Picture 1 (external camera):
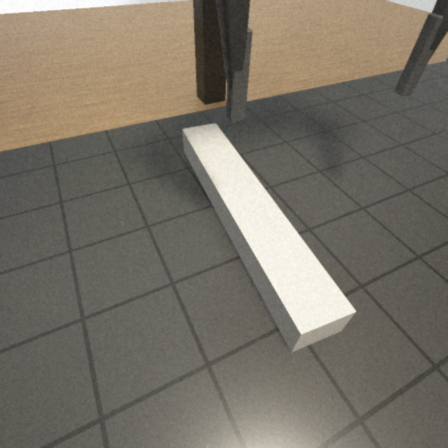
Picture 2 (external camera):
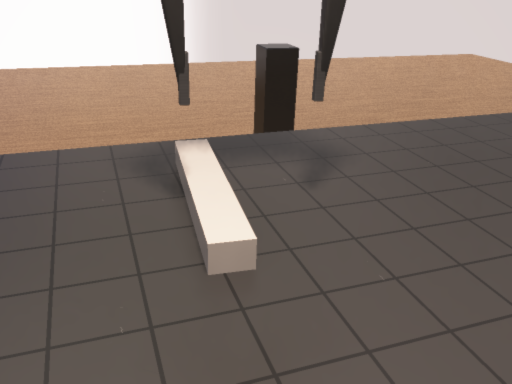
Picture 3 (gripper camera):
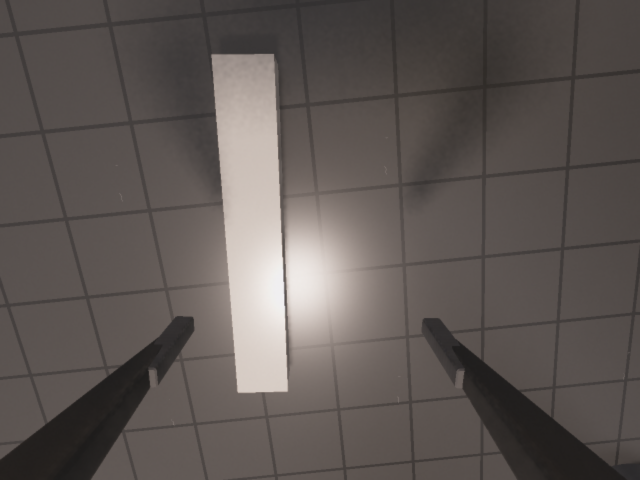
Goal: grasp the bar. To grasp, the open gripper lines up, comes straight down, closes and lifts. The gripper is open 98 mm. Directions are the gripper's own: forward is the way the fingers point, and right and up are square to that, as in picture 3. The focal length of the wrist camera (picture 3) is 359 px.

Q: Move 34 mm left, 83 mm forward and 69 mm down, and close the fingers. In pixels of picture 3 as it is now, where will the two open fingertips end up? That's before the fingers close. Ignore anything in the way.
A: (188, 359) and (329, 360)

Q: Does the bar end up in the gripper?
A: Yes
